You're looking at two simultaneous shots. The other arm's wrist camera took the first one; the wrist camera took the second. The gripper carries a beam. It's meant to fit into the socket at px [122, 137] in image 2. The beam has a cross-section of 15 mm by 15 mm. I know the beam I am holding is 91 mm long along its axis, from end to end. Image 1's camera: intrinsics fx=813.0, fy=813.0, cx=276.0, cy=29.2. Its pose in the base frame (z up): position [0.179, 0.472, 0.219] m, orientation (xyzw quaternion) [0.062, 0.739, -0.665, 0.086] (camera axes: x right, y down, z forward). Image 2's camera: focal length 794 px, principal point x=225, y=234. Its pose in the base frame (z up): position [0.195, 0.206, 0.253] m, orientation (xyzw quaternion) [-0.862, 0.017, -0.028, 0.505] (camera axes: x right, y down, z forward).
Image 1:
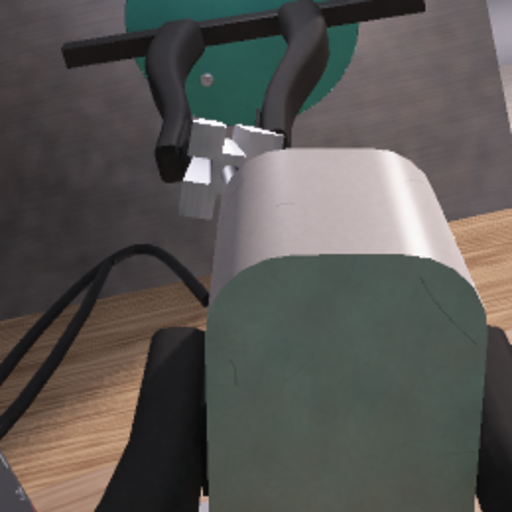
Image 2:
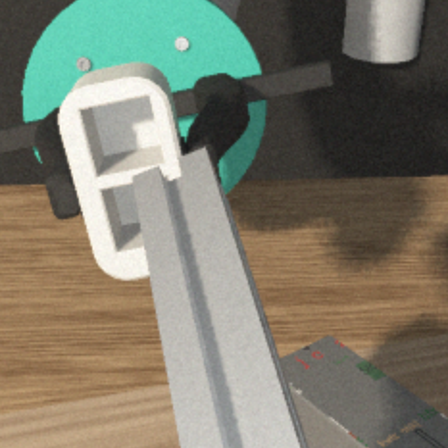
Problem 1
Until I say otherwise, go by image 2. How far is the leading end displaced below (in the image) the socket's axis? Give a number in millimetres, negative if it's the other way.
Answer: 3.2
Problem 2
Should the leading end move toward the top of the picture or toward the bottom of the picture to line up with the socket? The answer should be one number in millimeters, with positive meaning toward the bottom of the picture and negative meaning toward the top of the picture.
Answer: -3.2
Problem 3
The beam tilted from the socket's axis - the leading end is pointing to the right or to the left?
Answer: left
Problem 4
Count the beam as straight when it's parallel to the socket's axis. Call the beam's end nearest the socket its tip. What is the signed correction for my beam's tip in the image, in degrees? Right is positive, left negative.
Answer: 8°
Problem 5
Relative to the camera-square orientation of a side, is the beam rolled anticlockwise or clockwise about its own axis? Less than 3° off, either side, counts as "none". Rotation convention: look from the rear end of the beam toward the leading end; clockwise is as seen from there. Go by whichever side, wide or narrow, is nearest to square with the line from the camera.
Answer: anticlockwise
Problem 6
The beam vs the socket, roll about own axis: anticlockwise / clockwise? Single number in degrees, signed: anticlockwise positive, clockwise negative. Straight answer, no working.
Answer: 10
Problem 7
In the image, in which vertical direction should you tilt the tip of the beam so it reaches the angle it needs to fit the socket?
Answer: Down
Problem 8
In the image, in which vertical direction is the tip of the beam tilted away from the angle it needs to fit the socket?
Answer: Up
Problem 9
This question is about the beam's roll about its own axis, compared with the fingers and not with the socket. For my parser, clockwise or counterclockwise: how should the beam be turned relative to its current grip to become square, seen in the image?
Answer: clockwise
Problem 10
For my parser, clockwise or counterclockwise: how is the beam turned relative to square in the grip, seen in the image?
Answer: counterclockwise
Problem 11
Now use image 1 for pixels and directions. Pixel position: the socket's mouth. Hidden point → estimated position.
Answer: x=320, y=243
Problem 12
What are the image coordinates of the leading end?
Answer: x=231, y=175
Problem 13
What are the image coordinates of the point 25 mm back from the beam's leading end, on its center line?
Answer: x=228, y=165
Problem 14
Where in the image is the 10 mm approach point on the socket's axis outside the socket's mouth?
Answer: x=315, y=205
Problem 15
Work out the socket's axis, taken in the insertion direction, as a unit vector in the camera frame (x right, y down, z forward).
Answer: [0.01, 0.26, -0.97]
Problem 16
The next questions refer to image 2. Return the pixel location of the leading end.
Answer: x=181, y=190
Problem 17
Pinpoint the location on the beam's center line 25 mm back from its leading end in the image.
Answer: x=204, y=277
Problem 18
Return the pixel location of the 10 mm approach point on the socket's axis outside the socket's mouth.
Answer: x=120, y=148
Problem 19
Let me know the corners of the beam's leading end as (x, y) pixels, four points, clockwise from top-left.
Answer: x=131, y=176, x=205, y=147, x=229, y=203, x=160, y=230
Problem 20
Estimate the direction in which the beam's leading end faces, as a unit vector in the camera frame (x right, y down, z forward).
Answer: [-0.19, -0.64, 0.75]
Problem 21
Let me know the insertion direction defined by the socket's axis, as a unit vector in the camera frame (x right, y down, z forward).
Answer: [-0.06, -0.35, 0.94]
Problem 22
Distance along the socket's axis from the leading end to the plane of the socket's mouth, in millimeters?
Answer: 31.7 mm
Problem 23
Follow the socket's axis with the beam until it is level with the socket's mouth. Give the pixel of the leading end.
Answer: x=180, y=150
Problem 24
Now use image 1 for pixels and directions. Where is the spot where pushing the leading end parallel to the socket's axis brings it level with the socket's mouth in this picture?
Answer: x=220, y=285
